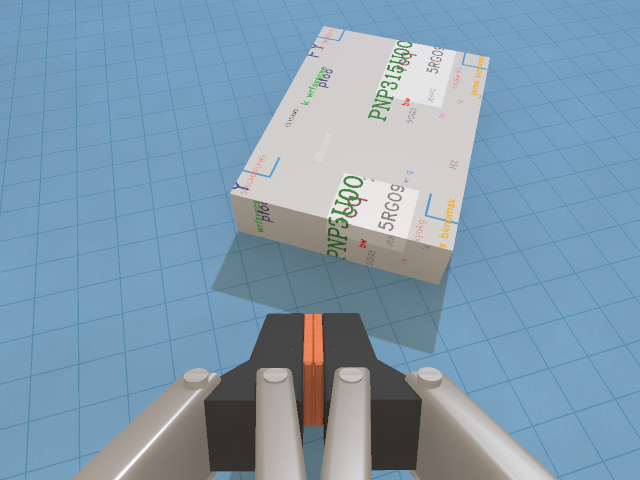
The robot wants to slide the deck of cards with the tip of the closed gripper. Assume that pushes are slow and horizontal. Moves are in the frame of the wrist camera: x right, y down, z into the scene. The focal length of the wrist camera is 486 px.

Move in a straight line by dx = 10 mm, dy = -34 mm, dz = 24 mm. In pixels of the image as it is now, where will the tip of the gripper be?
(345, 215)

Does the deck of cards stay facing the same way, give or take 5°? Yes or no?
Yes
